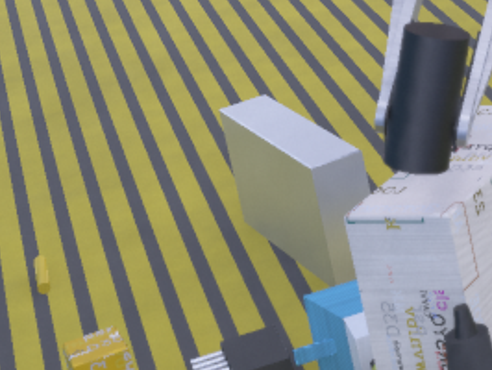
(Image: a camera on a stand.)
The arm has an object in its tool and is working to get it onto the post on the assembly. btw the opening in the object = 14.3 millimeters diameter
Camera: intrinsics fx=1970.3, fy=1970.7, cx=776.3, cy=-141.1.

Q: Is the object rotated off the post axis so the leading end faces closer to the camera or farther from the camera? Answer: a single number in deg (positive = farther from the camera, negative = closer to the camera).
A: -1
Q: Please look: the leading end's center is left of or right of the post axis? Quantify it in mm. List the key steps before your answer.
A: Leading end at (415,164), post at (460,307)
Gap along the axis ≈ 43.6 mm
Pushed straight on, it lands at (446,313)
Its miss has a component of 15.6 px left
Scale that way ≈ 3.74 px/mm
Offset = 15.6 / 3.74 = 4.2 mm
=> 4.2 mm left
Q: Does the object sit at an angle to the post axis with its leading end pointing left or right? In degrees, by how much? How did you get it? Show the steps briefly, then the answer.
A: Leading end at (415,164)
30 mm back along its center line: (433,56)
If it were straight, that would be at (393,59)
The difference has a component of 39.0 px right
At about 3.85 px/mm, that's 39.0 / 3.85 = 10.1 mm
Its top leans asin(10.1 / 30) = 20° that way, so its leading end points left
=> 20° left
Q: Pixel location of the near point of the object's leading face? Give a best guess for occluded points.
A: (417,175)
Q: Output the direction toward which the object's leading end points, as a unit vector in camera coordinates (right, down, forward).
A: [-0.18, 0.98, 0.12]
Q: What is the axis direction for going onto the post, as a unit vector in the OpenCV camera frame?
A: [0.15, 0.96, 0.22]
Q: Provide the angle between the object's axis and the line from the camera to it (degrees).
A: 73
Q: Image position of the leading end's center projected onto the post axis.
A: (430,159)
